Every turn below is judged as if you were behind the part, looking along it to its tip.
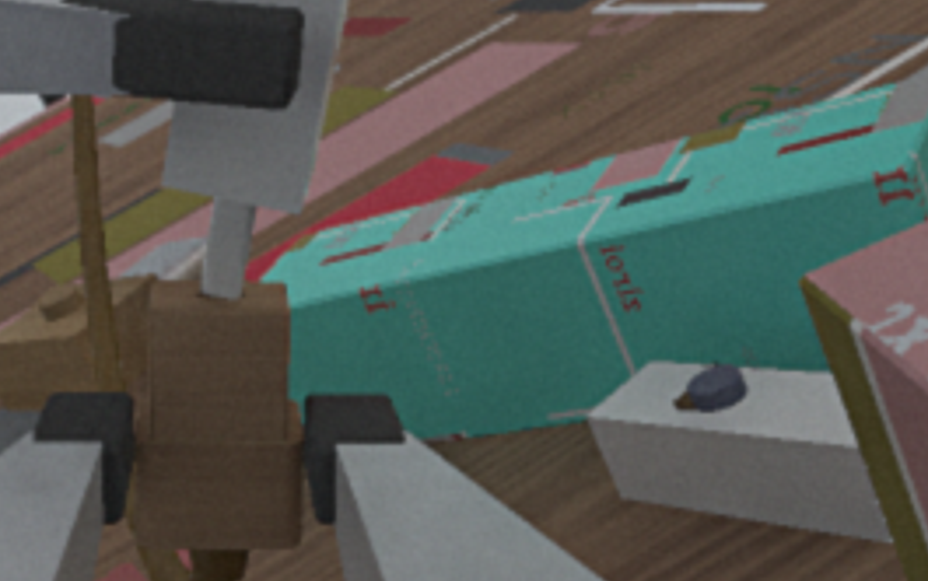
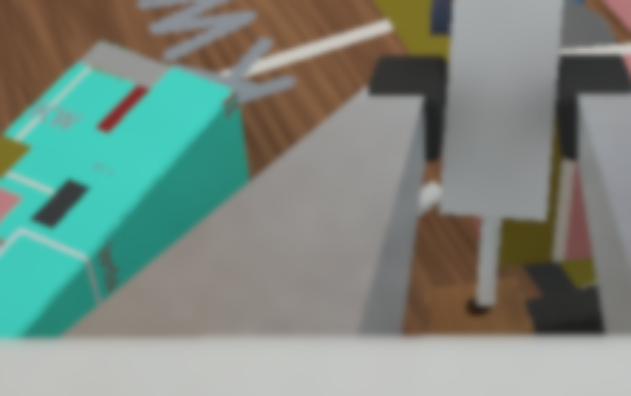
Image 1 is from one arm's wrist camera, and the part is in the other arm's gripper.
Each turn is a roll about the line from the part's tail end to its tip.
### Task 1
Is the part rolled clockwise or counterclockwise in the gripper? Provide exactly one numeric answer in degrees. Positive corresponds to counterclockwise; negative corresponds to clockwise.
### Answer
0
